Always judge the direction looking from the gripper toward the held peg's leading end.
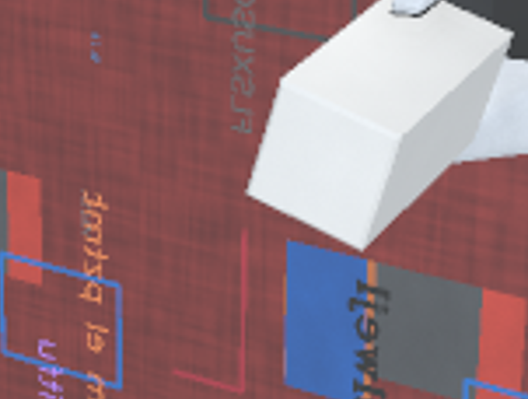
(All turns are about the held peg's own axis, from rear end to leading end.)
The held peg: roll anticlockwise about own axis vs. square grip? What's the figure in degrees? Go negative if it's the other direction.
20
